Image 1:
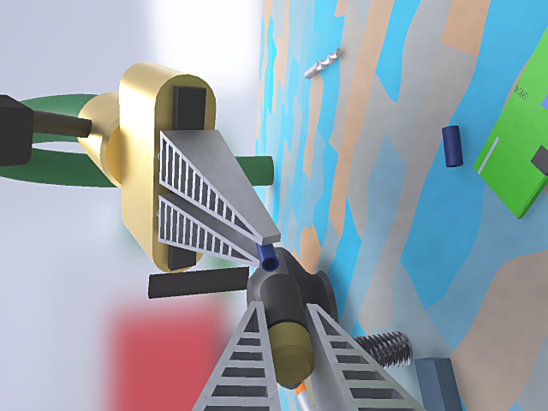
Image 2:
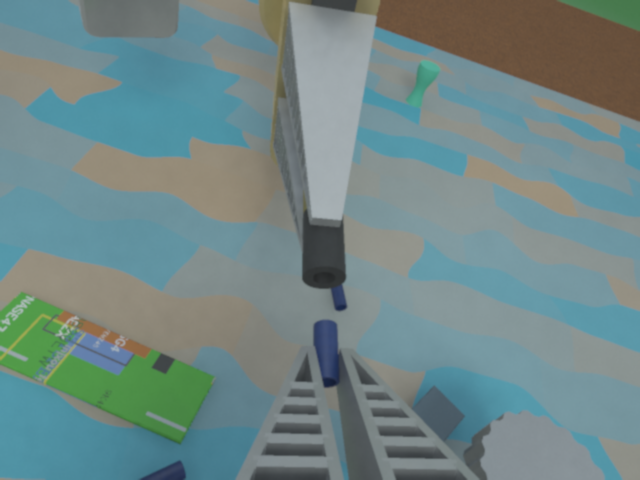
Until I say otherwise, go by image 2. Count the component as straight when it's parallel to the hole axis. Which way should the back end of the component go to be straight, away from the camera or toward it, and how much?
Away from the camera, 6.3 degrees.
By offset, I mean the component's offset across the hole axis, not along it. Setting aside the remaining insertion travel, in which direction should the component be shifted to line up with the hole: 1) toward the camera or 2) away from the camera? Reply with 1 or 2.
2
